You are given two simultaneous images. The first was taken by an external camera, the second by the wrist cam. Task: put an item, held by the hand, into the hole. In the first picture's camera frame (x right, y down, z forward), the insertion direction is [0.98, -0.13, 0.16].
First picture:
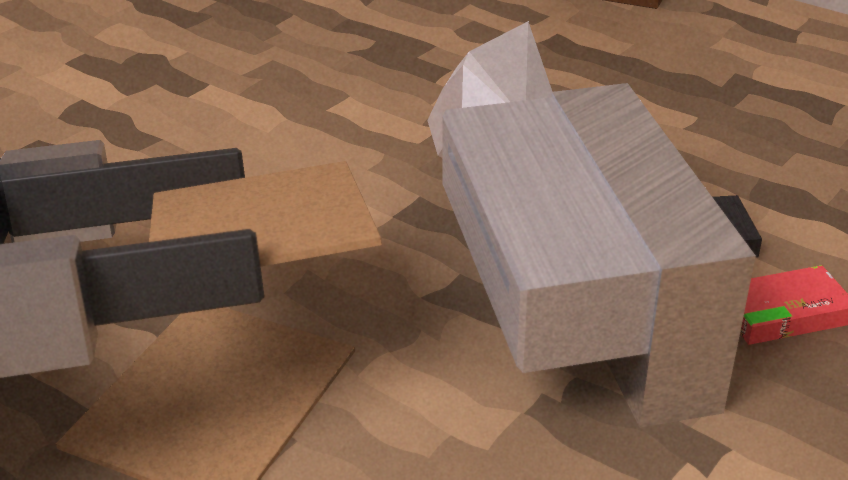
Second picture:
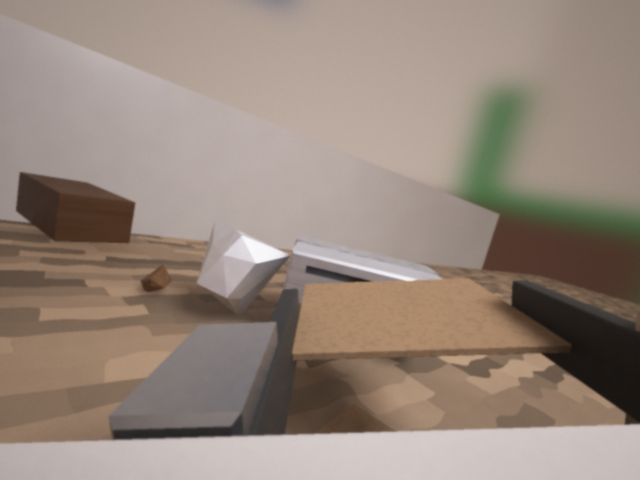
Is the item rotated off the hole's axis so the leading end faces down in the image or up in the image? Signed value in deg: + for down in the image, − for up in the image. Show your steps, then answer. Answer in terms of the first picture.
Leading end at [362, 198]
50 mm back along its center line: [177, 230]
If it were straight, that would be at [175, 222]
The difference has a component of 7.8 px down in the image
At about 3.78 px/mm, that's 7.8 / 3.78 = 2.1 mm
Its rear end leans asin(2.1 / 50) = 2° that way, so its leading end points up in the image
Answer: -2
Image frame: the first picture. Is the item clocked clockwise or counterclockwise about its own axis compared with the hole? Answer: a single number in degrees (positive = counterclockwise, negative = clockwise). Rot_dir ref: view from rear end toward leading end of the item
16
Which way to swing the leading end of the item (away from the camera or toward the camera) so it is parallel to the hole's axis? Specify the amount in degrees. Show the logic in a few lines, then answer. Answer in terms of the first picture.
If it were straight, the item would be seen about 84° from end-on
It's seen about 85° from end-on
Its rear end leans 85 - 84 = 1° away from the camera, so its leading end points toward the camera
Answer: away, 1°
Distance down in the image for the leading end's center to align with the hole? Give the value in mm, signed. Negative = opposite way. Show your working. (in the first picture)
Leading end at [362, 198], hole at [475, 211]
Gap along the axis ≈ 31.8 mm
Pushed straight in, it lands at [475, 183]
Its miss has a component of 27.7 px up in the image
Scale that way ≈ 3.6 px/mm
Offset = 27.7 / 3.6 = 7.7 mm
Answer: 7.7
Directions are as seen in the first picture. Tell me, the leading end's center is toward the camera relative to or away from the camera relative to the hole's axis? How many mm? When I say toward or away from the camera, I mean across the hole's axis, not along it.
toward, 4.8 mm
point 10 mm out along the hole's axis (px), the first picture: [441, 216]
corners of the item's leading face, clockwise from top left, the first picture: [346, 161], [380, 235], [381, 243], [347, 168]
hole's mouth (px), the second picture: [371, 284]
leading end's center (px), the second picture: [386, 283]
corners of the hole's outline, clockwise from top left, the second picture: [306, 265], [436, 296], [434, 303], [304, 272]
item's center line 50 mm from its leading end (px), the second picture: [422, 339]
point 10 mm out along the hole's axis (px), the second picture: [374, 289]
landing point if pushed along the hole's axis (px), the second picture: [374, 267]
